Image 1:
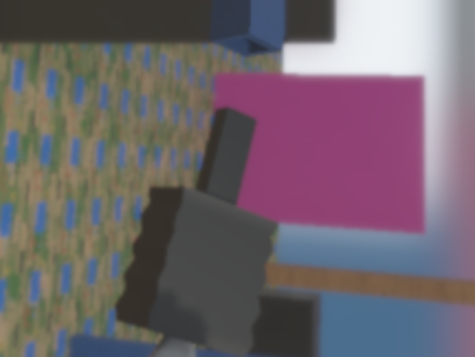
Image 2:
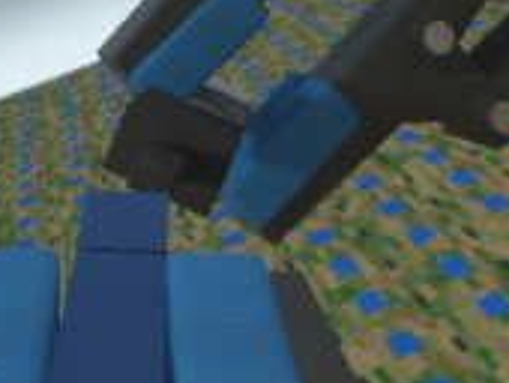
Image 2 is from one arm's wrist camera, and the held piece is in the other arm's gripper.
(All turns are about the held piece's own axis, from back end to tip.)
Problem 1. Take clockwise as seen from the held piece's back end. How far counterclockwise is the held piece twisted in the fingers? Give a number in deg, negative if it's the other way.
-29

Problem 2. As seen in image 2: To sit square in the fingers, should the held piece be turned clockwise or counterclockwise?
Clockwise
